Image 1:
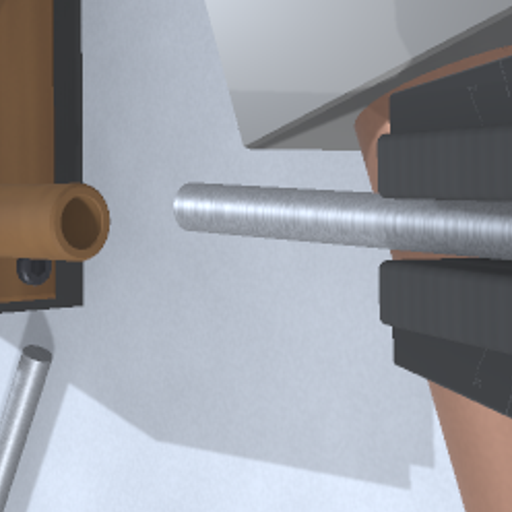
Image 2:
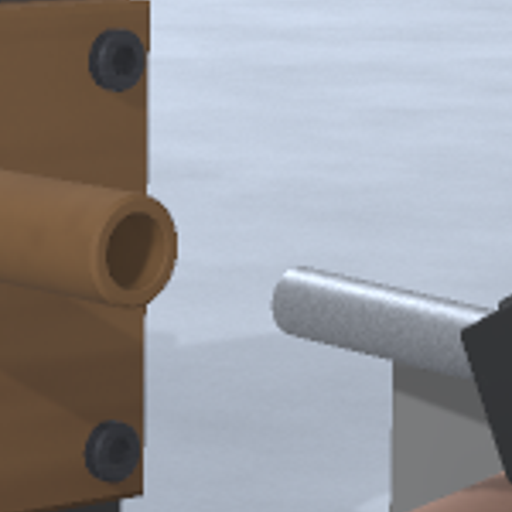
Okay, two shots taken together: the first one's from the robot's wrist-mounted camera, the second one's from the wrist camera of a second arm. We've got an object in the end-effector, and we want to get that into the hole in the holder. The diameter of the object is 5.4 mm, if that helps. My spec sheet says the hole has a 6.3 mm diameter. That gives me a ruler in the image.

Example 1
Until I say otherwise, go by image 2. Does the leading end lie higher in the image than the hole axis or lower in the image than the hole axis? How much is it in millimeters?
lower, 1.4 mm
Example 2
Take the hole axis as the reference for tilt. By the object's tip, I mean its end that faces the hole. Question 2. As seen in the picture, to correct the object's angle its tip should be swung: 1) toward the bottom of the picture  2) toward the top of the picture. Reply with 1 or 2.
1
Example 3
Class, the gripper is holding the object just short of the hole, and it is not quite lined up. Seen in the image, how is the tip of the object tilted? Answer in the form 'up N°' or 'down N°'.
up 2°
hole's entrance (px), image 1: [82, 222]
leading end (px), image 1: [190, 206]
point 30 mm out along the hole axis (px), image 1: [265, 226]
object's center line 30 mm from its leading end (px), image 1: [409, 222]
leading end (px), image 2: [298, 301]
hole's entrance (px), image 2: [137, 252]
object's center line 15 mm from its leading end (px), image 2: [431, 332]
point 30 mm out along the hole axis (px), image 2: [401, 302]
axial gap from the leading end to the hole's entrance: 16.9 mm
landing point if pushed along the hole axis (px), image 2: [155, 272]
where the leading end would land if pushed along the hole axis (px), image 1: [94, 205]
